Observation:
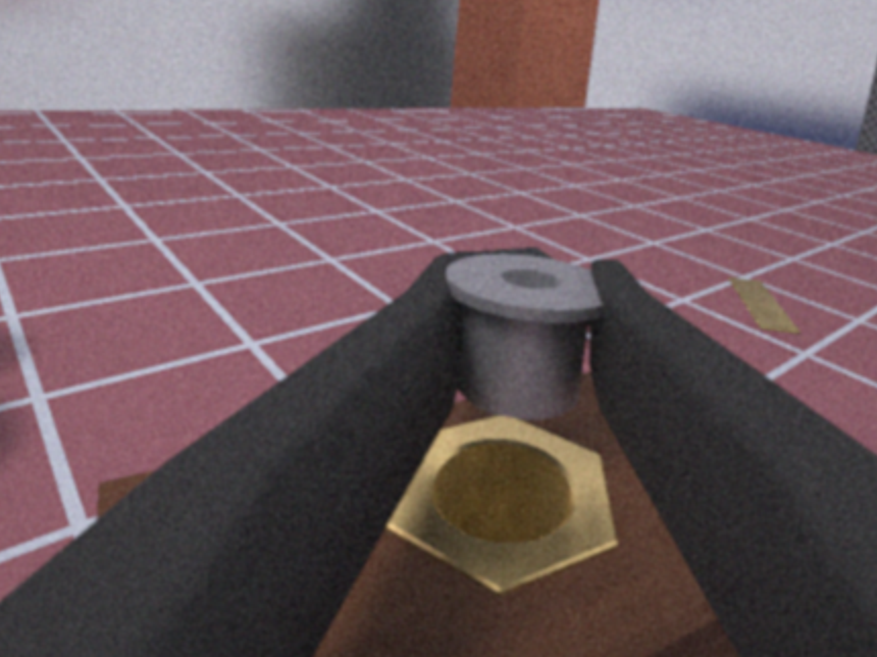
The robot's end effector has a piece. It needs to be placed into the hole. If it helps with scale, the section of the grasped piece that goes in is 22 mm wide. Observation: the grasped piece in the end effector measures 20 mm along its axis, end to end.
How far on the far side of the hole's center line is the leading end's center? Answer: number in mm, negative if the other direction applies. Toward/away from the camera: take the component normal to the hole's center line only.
+7
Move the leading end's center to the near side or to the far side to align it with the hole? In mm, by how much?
near side, 7 mm
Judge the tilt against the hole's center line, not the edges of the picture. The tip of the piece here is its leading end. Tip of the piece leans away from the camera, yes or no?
No
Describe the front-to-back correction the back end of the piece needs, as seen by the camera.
Leaning toward the camera
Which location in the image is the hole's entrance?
(503, 485)
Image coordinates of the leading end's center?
(518, 387)
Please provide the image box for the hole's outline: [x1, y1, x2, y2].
[432, 440, 572, 539]
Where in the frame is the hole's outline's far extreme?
(508, 441)
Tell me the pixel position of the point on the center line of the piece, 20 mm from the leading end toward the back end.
(531, 280)
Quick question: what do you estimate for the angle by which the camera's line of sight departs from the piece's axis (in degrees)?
63.6°
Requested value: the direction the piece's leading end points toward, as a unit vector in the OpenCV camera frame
[-0.12, 0.98, 0.16]
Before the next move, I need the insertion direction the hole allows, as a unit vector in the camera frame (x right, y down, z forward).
[-0.11, 0.96, 0.24]
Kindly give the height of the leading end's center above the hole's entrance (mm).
15 mm
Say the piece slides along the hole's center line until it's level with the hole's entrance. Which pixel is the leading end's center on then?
(509, 458)
